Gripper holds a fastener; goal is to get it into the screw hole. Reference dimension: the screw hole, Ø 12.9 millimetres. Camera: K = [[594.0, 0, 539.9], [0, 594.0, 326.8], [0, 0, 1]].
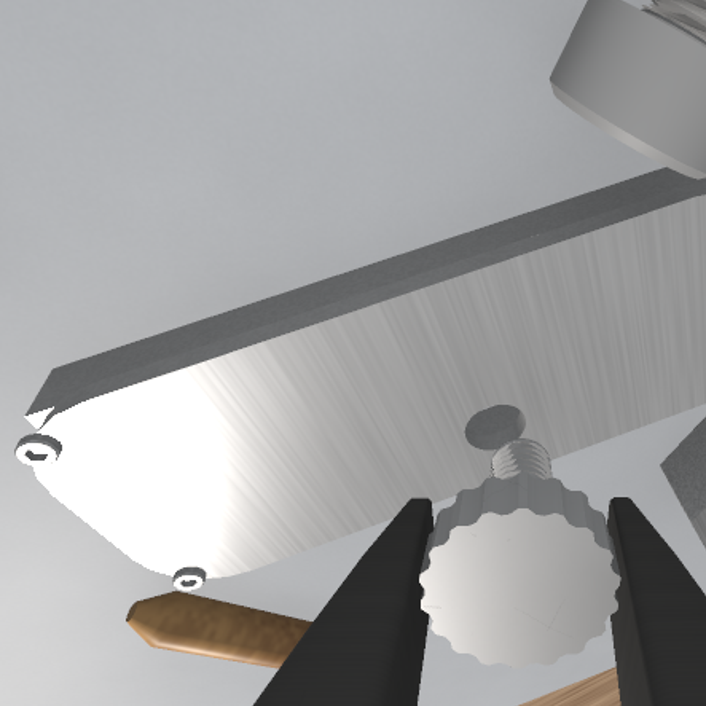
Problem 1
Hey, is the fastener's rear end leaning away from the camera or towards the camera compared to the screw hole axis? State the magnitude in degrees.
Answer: Towards, 19°
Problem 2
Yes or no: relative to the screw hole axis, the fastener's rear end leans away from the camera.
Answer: No
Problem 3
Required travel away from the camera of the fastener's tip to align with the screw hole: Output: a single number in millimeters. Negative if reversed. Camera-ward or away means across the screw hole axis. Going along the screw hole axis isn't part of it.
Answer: -1
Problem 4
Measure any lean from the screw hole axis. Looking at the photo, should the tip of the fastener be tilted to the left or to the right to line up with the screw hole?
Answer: To the left.
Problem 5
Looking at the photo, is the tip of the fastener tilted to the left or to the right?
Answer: To the right.
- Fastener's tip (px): (521, 463)
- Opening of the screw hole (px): (495, 427)
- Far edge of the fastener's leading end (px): (526, 487)
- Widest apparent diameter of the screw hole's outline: 63 px
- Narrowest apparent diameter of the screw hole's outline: 43 px
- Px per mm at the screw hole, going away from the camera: 3.3
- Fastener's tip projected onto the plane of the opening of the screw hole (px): (509, 426)
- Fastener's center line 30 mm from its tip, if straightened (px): (567, 607)
